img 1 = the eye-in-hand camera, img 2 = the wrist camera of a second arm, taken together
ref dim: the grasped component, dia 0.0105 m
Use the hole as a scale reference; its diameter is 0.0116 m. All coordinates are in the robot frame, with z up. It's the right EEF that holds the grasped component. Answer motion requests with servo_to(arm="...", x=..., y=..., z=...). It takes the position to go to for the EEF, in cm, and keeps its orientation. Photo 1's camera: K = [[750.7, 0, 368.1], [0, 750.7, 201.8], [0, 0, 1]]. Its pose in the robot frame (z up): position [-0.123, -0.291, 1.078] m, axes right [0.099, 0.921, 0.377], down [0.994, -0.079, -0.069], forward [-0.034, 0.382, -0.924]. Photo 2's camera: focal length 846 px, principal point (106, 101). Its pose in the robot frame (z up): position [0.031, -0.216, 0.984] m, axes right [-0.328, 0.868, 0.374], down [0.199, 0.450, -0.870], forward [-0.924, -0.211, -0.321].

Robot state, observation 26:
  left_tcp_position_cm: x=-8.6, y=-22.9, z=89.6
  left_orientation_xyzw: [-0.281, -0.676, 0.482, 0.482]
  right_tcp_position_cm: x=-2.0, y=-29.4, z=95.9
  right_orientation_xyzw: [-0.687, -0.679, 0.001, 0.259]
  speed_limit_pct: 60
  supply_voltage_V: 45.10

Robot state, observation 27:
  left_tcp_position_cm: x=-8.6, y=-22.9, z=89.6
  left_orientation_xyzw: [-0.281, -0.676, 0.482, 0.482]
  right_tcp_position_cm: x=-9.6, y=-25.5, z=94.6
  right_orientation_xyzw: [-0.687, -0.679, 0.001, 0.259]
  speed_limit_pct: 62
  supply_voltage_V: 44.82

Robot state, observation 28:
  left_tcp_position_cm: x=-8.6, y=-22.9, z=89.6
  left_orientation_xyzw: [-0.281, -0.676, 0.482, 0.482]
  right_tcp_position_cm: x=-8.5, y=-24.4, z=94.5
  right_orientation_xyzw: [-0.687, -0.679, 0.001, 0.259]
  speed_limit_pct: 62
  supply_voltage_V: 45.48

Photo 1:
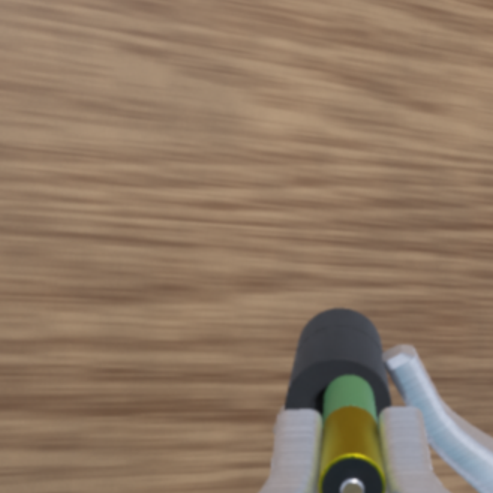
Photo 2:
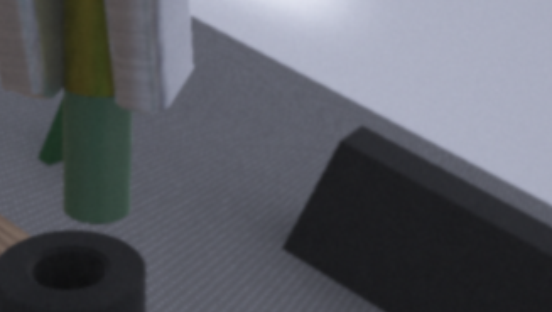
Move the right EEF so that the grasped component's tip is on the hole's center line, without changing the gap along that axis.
servo_to(arm="right", x=-8.0, y=-24.6, z=94.3)
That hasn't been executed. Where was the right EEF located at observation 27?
x=-9.6, y=-25.5, z=94.6
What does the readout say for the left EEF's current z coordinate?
89.6 cm
